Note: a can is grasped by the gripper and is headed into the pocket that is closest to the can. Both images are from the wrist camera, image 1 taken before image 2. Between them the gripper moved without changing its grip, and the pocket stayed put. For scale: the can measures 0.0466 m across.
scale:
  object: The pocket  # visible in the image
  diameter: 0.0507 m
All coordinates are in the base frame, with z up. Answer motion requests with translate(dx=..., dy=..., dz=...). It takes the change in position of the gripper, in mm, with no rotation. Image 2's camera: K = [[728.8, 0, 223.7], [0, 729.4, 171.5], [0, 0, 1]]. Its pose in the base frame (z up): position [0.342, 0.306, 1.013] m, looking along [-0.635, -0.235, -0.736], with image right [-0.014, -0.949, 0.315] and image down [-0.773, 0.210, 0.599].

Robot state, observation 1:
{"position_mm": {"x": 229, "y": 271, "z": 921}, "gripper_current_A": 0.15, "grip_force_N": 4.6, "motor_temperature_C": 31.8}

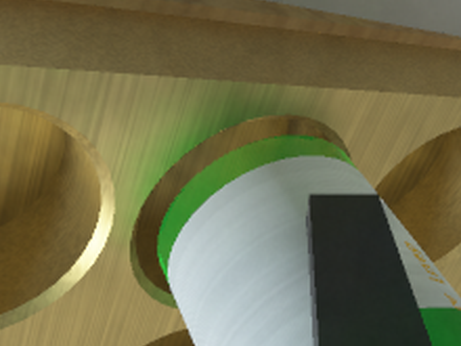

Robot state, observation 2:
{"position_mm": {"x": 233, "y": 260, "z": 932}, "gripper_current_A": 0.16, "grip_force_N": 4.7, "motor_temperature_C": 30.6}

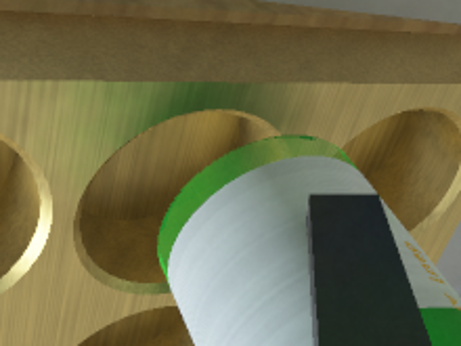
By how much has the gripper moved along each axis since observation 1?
{"x": 4, "y": -11, "z": 11}
